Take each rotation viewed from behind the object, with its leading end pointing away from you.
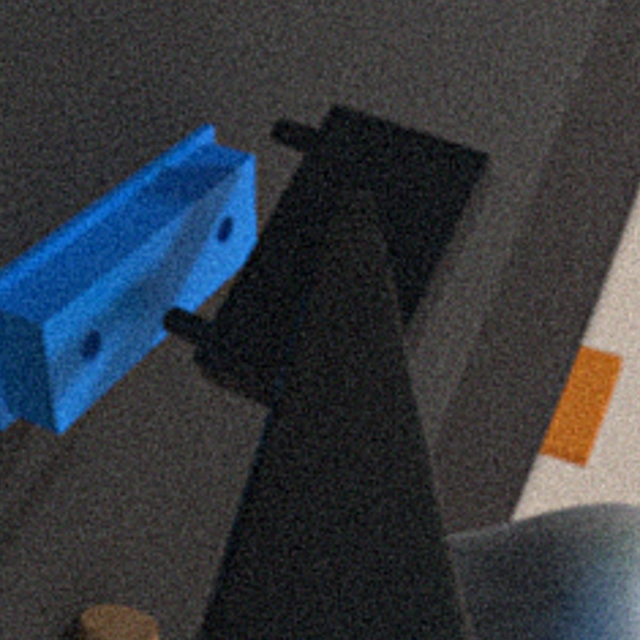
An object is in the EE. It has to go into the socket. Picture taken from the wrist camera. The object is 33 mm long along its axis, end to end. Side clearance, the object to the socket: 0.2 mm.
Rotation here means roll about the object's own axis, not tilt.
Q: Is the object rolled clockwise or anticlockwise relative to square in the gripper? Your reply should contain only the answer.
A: anticlockwise
